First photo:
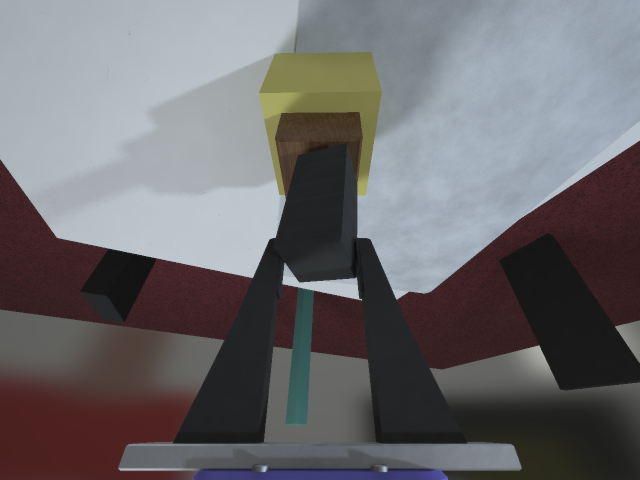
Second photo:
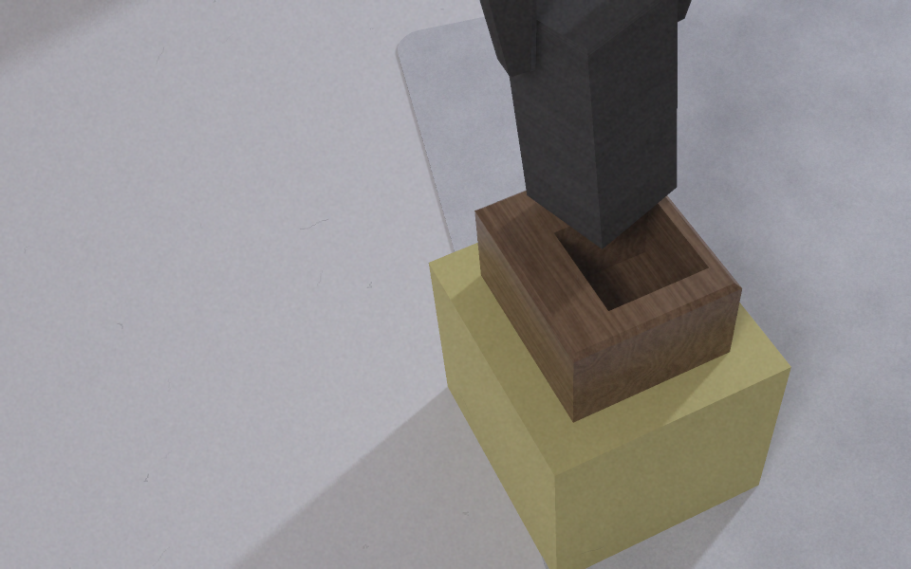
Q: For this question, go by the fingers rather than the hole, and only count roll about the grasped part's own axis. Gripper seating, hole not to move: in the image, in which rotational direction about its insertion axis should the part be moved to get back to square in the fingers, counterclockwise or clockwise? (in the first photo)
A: Clockwise
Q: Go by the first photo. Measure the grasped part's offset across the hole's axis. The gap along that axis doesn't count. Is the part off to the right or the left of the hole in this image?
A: The right
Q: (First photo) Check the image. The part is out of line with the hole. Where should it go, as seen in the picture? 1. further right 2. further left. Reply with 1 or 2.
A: 2
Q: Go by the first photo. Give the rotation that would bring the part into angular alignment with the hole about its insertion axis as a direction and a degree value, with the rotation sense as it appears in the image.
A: clockwise 17 deg
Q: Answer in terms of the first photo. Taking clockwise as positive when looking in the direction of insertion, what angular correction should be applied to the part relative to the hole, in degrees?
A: 17°
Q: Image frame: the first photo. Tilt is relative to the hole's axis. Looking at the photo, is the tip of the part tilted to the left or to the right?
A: To the right.
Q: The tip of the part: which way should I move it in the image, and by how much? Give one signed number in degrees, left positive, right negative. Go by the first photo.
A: 4°
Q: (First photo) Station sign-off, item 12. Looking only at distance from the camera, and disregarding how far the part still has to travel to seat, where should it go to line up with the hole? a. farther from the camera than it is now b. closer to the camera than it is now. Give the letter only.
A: a
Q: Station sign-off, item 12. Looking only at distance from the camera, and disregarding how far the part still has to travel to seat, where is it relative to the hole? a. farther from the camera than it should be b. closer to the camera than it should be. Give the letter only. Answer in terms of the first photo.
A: b
